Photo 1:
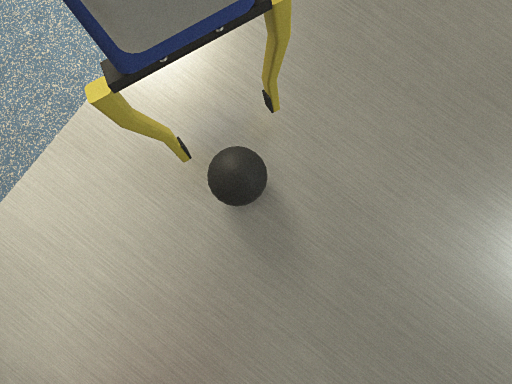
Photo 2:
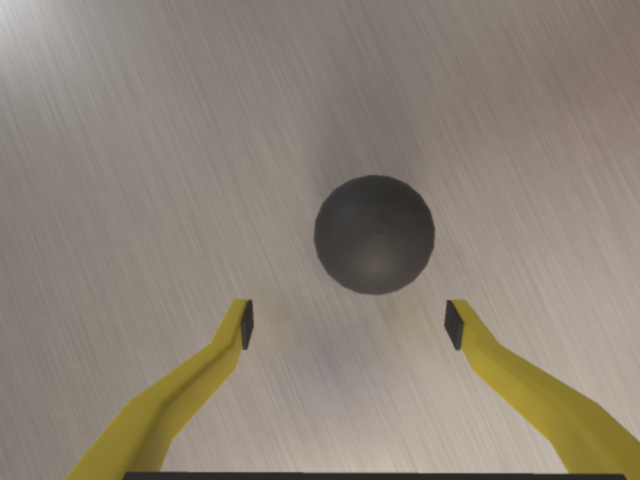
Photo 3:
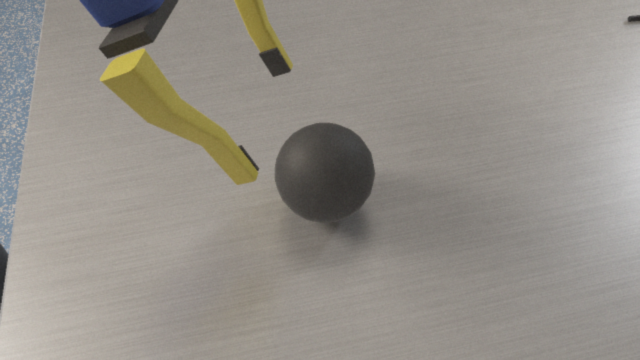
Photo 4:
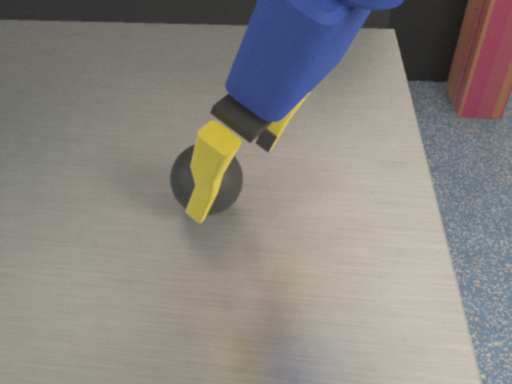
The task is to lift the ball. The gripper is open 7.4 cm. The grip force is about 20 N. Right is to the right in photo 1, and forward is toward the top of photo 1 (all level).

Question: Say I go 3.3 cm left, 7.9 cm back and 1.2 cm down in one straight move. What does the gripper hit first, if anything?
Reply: The ball
